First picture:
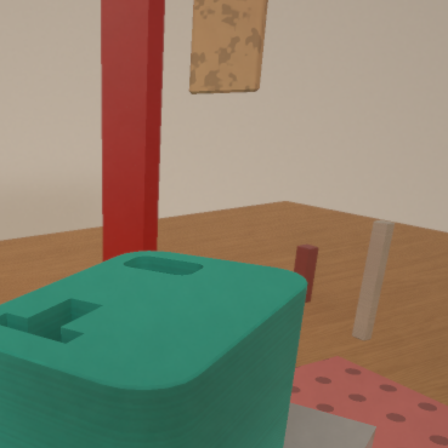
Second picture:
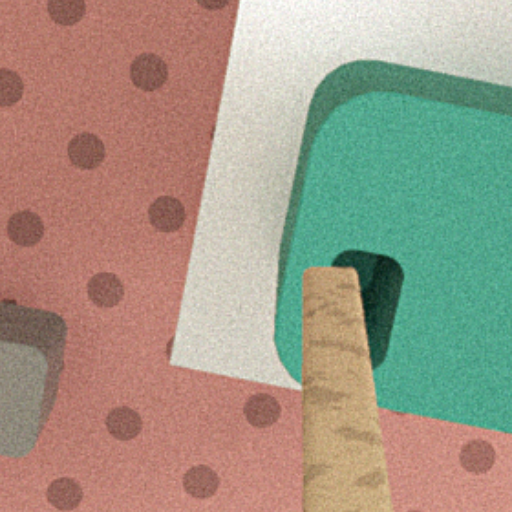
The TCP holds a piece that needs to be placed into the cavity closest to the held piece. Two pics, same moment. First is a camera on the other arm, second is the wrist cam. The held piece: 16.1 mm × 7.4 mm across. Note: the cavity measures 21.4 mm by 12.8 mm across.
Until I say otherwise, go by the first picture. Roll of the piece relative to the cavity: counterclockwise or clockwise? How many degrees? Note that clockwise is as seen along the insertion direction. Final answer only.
counterclockwise, 11 degrees

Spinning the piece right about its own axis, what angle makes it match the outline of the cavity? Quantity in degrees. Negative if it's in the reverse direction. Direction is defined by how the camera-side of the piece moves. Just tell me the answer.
-11

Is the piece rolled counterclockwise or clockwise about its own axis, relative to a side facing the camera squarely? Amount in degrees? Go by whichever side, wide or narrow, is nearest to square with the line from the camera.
clockwise, 13 degrees
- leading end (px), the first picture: (223, 92)
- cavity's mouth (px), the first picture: (162, 265)
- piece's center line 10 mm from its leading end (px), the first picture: (227, 47)
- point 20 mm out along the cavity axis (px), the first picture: (165, 192)
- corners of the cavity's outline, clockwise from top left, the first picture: (118, 265), (141, 254), (208, 265), (186, 276)
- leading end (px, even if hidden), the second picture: (329, 322)
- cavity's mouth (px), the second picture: (358, 311)
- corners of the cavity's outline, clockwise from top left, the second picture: (335, 245), (408, 259), (381, 376), (309, 361)
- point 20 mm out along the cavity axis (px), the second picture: (364, 349)
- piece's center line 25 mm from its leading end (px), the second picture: (333, 387)
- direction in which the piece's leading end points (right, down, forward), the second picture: [0.03, -0.19, 0.98]
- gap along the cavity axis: 43 mm
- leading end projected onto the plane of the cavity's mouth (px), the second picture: (324, 243)
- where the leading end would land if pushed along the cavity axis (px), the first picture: (211, 263)
